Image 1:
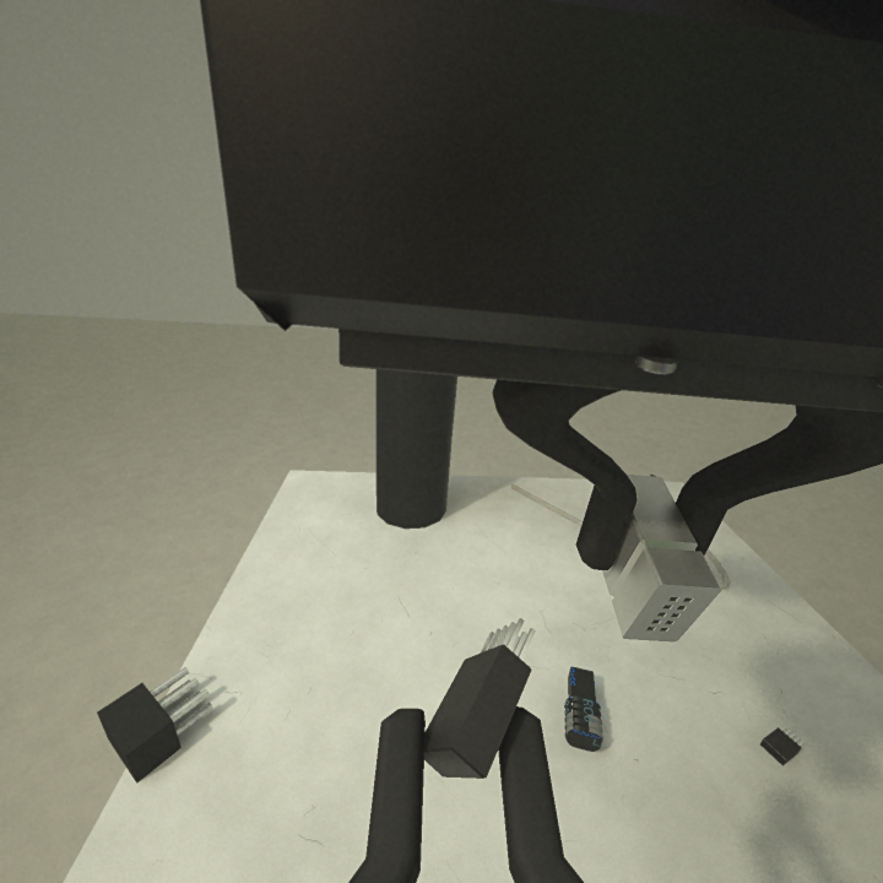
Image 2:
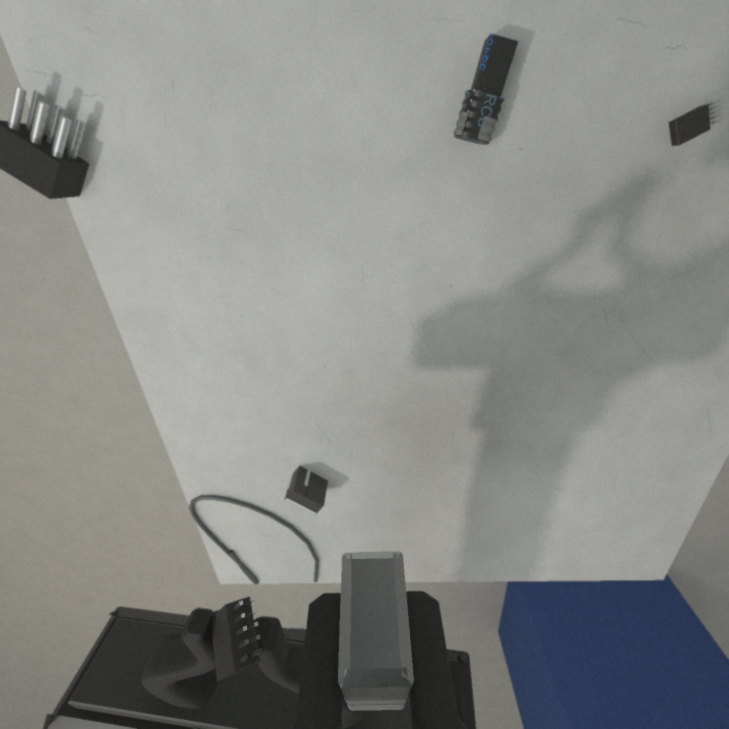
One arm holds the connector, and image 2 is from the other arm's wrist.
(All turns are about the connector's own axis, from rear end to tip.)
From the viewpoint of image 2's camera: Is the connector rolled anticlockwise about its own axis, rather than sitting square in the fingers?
yes
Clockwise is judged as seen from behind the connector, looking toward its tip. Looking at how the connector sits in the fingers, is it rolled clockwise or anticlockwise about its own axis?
clockwise
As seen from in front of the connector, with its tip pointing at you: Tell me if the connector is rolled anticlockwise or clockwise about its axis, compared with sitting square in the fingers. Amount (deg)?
anticlockwise, 31°
